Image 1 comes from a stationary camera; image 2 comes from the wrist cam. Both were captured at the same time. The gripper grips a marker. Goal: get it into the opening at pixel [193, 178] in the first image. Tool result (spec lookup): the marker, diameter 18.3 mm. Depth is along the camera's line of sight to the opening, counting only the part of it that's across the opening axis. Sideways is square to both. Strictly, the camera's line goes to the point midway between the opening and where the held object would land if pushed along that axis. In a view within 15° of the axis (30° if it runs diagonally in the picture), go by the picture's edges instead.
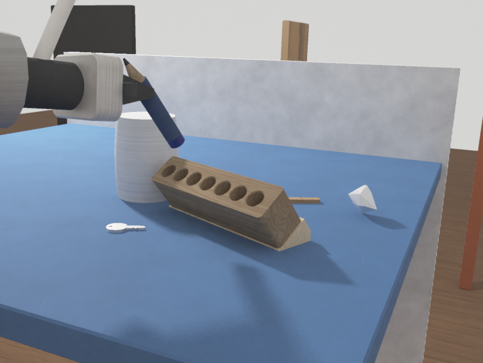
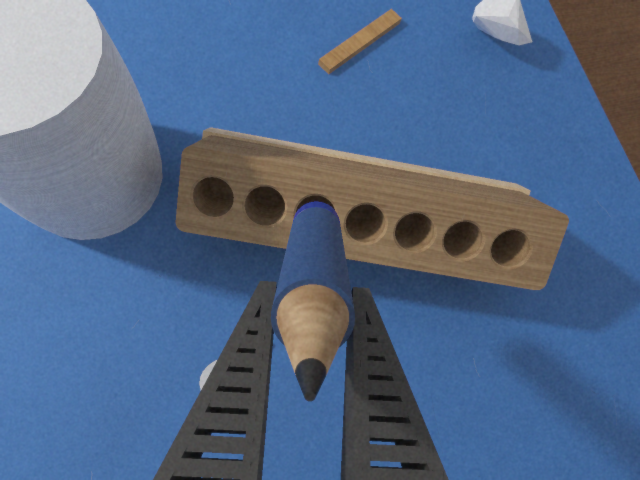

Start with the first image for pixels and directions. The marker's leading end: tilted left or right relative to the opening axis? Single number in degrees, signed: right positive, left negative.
-1.3
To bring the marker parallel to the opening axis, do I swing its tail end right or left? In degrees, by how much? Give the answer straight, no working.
Left, 1.3°
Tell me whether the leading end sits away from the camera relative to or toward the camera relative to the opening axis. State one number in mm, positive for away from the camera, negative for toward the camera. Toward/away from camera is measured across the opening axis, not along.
+5.5
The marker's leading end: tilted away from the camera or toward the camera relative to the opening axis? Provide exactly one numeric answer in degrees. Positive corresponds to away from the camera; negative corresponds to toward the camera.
-2.4
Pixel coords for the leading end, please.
(177, 143)
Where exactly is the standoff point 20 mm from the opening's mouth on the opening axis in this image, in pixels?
(185, 166)
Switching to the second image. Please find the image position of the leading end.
(316, 224)
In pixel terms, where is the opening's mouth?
(315, 215)
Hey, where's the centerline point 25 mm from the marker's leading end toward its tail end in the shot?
(315, 242)
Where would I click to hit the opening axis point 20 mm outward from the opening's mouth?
(316, 227)
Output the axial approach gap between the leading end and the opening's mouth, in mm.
46.8 mm
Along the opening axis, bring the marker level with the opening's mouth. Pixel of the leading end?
(315, 196)
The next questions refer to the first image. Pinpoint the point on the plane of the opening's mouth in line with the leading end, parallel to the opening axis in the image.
(197, 172)
